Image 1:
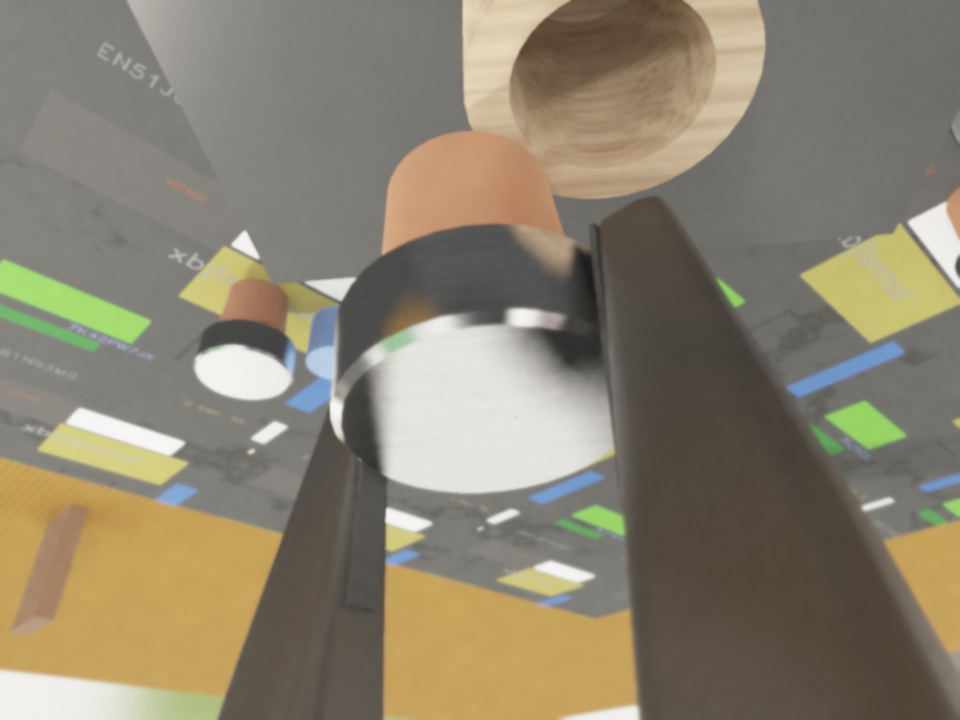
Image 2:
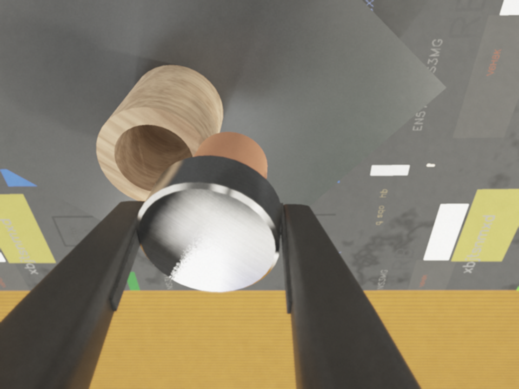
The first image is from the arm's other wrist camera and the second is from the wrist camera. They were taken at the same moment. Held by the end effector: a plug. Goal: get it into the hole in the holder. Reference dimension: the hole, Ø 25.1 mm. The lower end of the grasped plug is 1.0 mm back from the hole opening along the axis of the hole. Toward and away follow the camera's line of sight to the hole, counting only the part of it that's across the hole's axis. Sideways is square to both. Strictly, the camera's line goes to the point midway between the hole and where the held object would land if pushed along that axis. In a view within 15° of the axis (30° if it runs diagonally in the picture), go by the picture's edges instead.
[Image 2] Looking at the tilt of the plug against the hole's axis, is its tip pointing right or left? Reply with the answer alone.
right
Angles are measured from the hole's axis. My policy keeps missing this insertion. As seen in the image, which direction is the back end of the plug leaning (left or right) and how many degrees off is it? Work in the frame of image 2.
Left, 4 degrees
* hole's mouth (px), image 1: (610, 87)
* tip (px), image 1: (468, 200)
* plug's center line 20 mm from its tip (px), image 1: (479, 305)
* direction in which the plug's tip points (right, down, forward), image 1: [-0.08, -0.79, 0.61]
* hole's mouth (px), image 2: (154, 160)
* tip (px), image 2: (231, 164)
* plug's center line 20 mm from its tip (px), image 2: (219, 202)
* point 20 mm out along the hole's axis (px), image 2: (136, 198)
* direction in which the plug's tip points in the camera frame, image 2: [0.10, -0.58, 0.81]
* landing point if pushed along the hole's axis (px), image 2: (231, 162)
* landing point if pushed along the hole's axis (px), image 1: (468, 195)
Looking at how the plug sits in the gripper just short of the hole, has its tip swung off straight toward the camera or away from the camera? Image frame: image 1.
Its tip has swung 2° away from the camera.
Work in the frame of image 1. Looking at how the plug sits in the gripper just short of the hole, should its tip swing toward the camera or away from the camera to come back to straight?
Its tip should swing 2° toward the camera.
